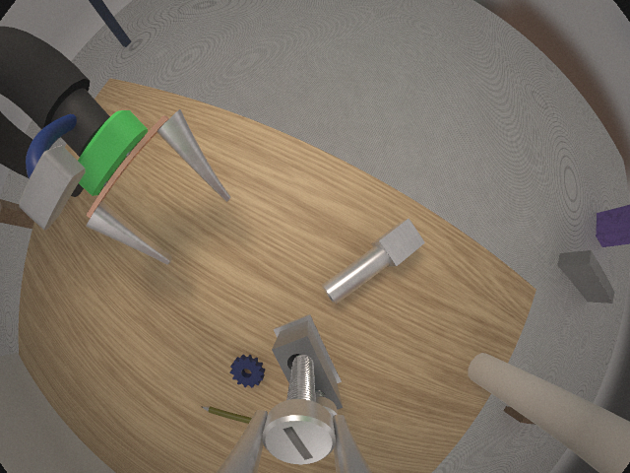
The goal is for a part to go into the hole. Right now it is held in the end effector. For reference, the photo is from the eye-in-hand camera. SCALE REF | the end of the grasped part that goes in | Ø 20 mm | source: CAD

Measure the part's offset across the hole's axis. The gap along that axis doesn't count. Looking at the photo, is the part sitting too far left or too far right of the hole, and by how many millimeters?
Too far right, 5.4 mm

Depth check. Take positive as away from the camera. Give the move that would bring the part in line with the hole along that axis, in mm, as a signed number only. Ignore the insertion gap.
+4.6

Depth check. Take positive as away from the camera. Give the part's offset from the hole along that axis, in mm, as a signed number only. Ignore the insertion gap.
-4.6
